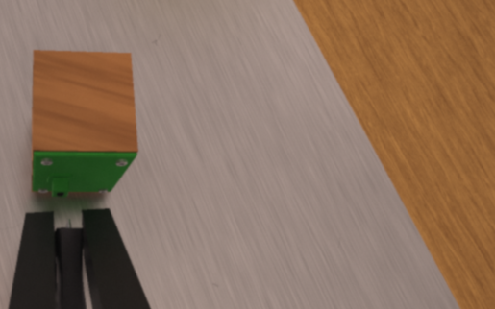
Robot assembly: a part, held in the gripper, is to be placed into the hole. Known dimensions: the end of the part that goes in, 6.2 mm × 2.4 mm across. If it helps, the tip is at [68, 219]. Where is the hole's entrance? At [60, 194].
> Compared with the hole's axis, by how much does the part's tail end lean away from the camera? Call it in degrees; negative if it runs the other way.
-2

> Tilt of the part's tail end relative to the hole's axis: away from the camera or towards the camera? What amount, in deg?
Towards, 2 degrees

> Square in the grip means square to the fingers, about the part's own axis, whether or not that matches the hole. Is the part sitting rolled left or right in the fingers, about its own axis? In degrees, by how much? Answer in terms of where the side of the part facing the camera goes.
Can't tell exactly from this view: somewhere between 17 degrees left and 18 degrees right. I'd look again from closer, or from another side.

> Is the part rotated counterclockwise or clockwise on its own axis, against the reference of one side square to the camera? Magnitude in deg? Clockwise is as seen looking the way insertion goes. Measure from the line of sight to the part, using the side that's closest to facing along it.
Unclear from this view: somewhere between 23 degrees clockwise and 12 degrees counterclockwise. I'd look again from closer, or from another side.

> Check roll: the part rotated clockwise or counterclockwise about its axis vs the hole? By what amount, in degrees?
Hard to tell from this view: somewhere between 31 degrees clockwise and 3 degrees counterclockwise. A closer look or another angle would help.

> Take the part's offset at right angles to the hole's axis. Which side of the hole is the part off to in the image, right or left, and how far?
Right, 3.5 mm

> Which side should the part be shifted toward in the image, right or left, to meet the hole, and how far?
Left, 3.5 mm

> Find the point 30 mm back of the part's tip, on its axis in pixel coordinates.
[70, 288]

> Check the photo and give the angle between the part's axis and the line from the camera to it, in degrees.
77 degrees

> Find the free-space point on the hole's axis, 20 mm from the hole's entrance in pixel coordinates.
[61, 237]

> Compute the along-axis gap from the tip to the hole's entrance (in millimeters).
12.1 mm

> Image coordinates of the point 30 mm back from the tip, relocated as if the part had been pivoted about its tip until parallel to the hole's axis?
[69, 288]

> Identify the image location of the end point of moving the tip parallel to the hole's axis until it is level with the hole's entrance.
[67, 193]

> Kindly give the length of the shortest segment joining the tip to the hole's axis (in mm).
3.6 mm
